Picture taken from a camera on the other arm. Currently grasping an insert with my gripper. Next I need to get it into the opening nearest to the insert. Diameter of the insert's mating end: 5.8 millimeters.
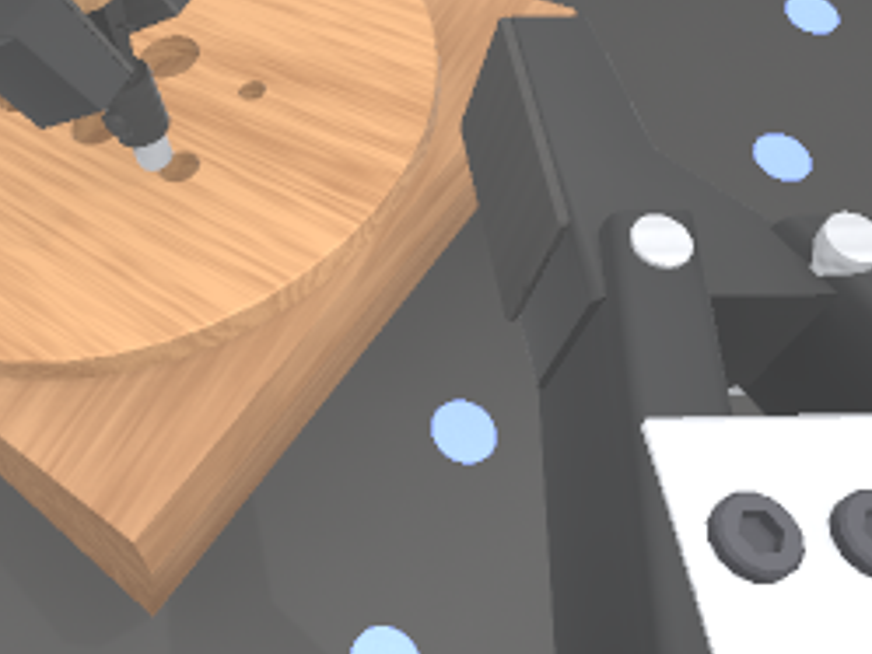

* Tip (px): (156, 157)
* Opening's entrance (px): (178, 165)
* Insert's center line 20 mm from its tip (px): (118, 67)
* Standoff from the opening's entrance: 2.7 mm
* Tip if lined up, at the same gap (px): (174, 154)
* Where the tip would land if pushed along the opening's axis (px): (160, 169)
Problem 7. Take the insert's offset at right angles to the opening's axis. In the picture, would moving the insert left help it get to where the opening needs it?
No
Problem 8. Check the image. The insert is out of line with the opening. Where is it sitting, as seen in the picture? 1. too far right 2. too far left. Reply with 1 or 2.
2
